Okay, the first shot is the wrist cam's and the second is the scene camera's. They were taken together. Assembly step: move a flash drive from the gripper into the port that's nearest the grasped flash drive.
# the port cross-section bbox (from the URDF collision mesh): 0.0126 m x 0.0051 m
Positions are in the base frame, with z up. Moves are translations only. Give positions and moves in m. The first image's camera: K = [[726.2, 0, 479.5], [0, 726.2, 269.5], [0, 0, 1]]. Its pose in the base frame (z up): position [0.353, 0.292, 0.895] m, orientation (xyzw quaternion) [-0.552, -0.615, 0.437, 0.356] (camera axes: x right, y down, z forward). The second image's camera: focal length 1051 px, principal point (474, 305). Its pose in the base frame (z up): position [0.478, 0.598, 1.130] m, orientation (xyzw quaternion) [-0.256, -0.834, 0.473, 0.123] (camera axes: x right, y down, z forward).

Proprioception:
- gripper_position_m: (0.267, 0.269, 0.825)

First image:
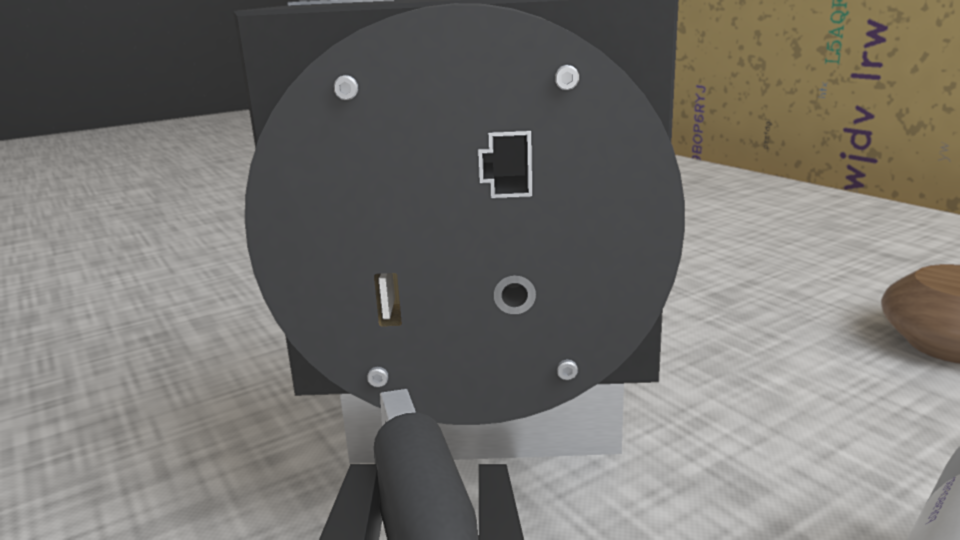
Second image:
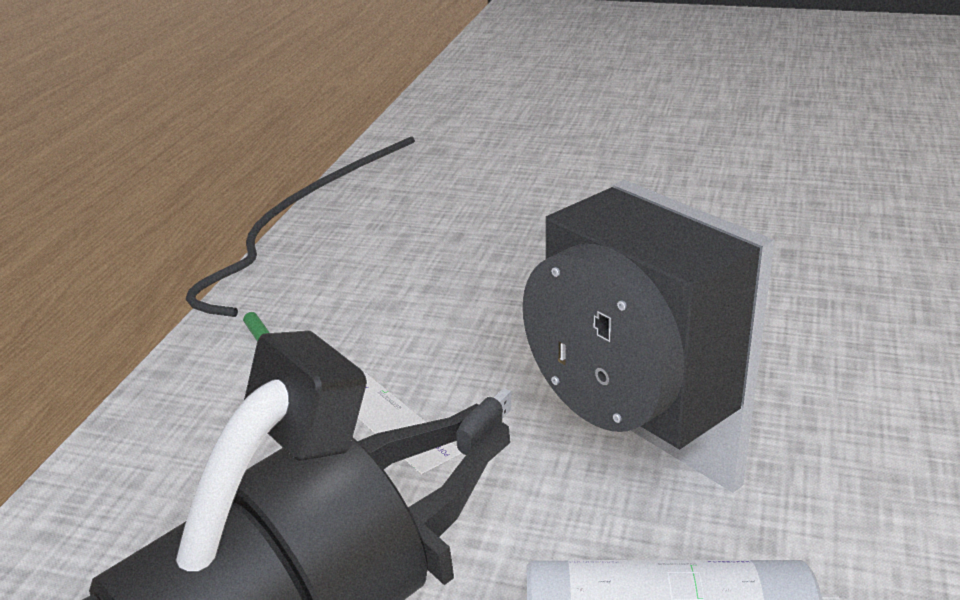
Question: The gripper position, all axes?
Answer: (0.267, 0.269, 0.825)
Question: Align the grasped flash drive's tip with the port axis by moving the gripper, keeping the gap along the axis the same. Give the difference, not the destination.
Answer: (0.001, -0.006, 0.004)
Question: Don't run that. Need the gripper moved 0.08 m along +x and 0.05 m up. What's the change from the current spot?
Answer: (0.080, 0.000, 0.050)
